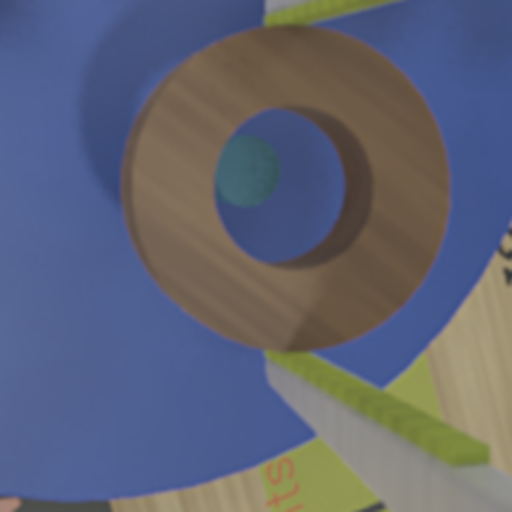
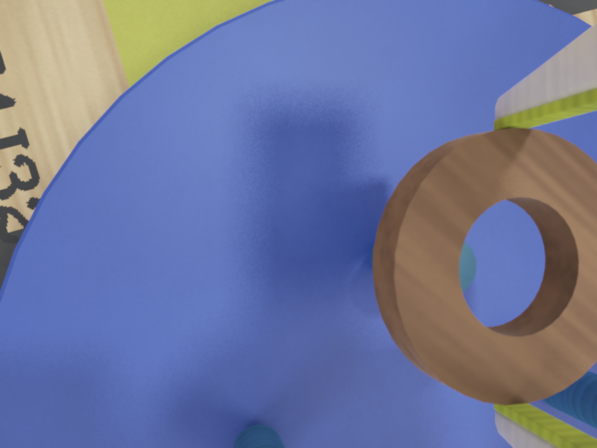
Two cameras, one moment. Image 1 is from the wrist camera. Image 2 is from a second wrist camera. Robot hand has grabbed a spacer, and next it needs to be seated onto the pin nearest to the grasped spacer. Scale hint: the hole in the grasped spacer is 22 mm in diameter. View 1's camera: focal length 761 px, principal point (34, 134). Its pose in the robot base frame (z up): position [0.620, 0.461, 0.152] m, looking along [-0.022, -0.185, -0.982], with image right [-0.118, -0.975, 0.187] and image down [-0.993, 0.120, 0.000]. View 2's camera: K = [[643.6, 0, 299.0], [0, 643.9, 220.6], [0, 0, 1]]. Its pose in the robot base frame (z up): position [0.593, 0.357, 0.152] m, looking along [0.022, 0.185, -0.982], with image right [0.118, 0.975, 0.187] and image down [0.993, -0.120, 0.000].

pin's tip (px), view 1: (247, 171)
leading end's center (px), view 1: (270, 185)
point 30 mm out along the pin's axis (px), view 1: (361, 182)
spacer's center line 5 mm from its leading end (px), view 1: (284, 186)
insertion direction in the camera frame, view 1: [-0.19, 0.00, 0.98]
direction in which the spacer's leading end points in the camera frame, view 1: [-0.08, 0.03, 1.00]
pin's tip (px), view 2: (448, 266)
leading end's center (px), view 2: (490, 262)
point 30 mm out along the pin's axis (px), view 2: (536, 280)
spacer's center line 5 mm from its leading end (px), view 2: (508, 265)
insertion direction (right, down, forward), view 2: [-0.19, 0.00, 0.98]
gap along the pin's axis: 12 mm
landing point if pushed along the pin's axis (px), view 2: (460, 258)
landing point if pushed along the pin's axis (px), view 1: (233, 180)
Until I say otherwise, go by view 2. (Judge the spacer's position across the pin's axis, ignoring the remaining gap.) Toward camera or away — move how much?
2 mm toward the camera.
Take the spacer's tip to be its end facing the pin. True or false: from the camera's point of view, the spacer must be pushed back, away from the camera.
False
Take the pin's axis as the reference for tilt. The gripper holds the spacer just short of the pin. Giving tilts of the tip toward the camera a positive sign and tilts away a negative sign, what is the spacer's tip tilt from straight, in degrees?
+7°
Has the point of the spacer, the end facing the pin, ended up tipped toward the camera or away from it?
Toward the camera
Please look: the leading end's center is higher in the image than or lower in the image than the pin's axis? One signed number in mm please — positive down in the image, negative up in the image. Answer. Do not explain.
-2
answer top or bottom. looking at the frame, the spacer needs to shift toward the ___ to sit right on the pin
bottom
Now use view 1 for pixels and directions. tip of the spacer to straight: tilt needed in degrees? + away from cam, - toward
-7°
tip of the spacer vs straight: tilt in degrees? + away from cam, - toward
+7°
